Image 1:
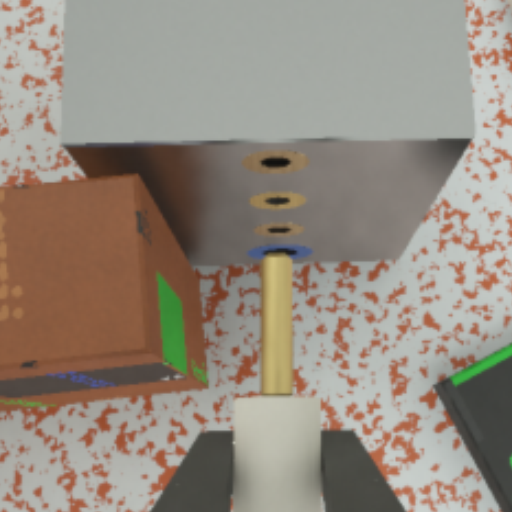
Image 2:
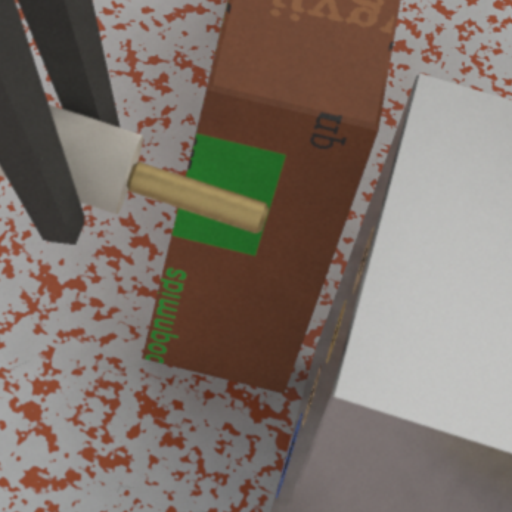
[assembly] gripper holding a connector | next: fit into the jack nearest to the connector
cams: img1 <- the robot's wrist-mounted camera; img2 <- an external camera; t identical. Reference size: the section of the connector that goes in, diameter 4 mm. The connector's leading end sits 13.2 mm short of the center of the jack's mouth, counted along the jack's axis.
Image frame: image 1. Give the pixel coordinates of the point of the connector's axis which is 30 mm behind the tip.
(277, 500)
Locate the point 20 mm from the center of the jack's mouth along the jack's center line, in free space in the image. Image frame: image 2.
(210, 212)
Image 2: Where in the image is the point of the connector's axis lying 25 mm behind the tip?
(77, 157)
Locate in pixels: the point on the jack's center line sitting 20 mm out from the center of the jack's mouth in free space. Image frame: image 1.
(280, 310)
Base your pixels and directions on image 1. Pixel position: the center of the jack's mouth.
(275, 162)
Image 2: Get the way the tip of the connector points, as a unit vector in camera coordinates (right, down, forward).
[0.94, 0.31, -0.14]
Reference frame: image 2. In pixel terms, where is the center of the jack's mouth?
(363, 260)
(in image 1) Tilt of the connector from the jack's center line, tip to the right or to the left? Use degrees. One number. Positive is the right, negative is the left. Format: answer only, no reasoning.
1
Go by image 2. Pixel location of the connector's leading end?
(265, 219)
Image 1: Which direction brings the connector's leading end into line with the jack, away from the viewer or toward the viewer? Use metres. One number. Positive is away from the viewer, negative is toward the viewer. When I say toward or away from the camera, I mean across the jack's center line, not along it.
0.0017
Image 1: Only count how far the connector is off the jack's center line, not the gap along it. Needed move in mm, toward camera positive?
-1.7 mm
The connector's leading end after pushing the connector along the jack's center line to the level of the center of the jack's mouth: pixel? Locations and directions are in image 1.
(273, 157)
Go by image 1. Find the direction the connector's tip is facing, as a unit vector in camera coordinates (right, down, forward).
[-0.02, -0.98, 0.20]
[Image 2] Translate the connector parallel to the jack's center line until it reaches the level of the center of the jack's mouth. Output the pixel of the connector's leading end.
(366, 251)
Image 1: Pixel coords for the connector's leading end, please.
(276, 255)
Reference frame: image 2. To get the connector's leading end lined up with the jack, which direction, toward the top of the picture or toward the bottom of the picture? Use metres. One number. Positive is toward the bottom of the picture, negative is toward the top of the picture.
0.0012
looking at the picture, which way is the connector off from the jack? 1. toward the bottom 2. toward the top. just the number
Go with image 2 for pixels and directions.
2
